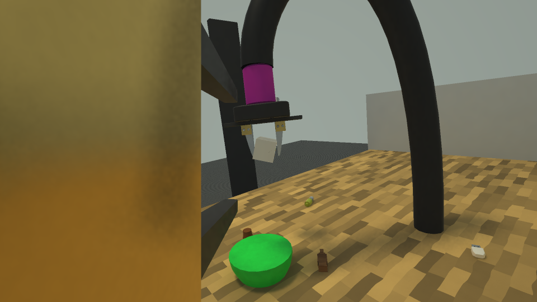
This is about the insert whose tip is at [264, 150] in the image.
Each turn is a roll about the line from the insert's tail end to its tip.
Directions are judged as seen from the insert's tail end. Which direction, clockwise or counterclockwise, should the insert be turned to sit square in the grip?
Clockwise

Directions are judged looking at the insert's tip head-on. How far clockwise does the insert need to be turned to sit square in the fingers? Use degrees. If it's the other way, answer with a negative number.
-17

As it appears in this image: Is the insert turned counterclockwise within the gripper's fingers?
No
